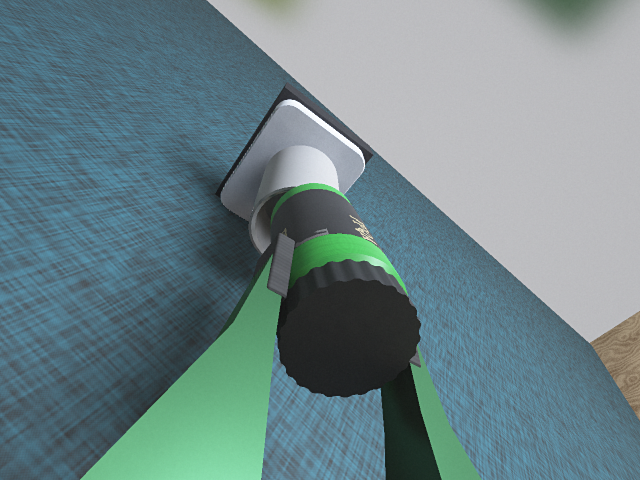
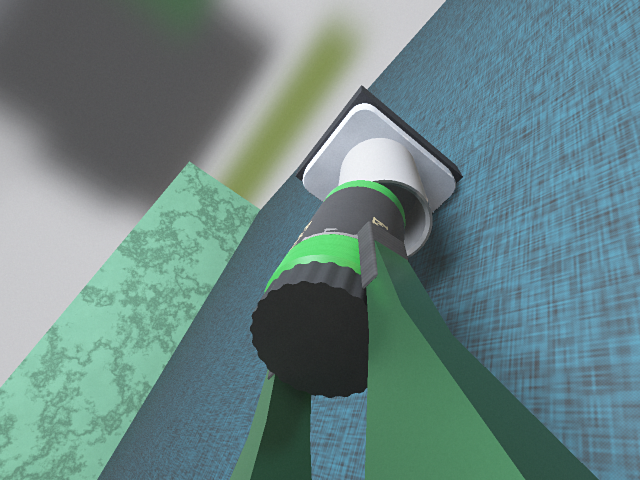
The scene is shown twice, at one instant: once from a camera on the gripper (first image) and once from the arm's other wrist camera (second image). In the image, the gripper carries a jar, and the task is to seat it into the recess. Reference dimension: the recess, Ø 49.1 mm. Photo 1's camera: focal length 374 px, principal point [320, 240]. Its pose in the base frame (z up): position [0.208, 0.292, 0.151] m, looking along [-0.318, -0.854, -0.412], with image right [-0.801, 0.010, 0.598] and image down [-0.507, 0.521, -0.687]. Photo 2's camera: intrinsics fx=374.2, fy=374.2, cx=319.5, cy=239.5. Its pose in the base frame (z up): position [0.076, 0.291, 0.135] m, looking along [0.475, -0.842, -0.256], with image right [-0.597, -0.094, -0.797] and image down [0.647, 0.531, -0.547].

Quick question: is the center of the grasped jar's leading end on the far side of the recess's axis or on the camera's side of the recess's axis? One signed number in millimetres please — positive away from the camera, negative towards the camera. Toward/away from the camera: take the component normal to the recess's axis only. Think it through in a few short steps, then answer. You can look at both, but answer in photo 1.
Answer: Photo 1: leading end at [312, 223], recess at [296, 230]
Photo 2: leading end at [362, 220], recess at [382, 225]
Let g be the gap along the axis, d the offset away from photo 1's camera, and s the offset to the right in photo 1
s ≈ 8.9 mm
In photo 1 it looks -4.9 mm out along the axis: 0.5 g + 0.86 d - 0.03 s = -4.9
In photo 2 it looks -10.5 mm across the axis (right is positive): 0.97 d + 0.24 s = -10.5
Solving: g = 13.1 mm, d = -13.0 mm
Answer: -13.0
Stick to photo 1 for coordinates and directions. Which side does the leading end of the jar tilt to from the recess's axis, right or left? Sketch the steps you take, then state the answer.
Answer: Leading end at [312, 223]
50 mm back along its center line: [326, 265]
If it were straight, that would be at [311, 279]
The difference has a component of 13.2 px right
At about 2.36 px/mm, that's 13.2 / 2.36 = 5.6 mm
Its back end leans asin(5.6 / 50) = 6° that way, so its leading end points left
Answer: Left
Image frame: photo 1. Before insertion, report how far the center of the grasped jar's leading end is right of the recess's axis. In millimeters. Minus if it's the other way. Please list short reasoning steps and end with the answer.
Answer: Leading end at [312, 223], recess at [296, 230]
Gap along the axis ≈ 13.0 mm
Pushed straight in, it lands at [312, 212]
Its miss has a component of 15.3 px right
Scale that way ≈ 1.73 px/mm
Offset = 15.3 / 1.73 = 8.8 mm
Answer: +8.8
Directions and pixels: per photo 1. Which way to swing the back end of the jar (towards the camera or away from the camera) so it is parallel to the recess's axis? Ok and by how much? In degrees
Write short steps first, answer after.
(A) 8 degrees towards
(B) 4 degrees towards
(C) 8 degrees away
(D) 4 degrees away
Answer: Leading end at [312, 223]
50 mm back along its center line: [326, 265]
If it were straight, that would be at [311, 279]
The difference has a component of 14.1 px towards the camera
At about 1.92 px/mm, that's 14.1 / 1.92 = 7.3 mm
Its back end leans asin(7.3 / 50) = 8° that way, so its leading end points away from the camera
Answer: C
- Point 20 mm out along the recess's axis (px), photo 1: [294, 249]
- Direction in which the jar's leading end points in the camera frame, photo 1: [-0.13, -0.39, 0.91]
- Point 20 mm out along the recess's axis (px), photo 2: [384, 243]
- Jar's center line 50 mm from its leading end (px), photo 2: [346, 264]
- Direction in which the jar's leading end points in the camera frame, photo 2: [0.23, -0.41, 0.88]
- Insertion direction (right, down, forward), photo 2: [0.09, -0.53, 0.84]
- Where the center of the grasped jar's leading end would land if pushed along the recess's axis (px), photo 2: [362, 209]
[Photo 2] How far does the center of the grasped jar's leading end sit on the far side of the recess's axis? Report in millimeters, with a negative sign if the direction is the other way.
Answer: -11.1
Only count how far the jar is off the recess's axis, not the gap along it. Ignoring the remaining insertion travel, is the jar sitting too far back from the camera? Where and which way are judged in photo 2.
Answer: No.
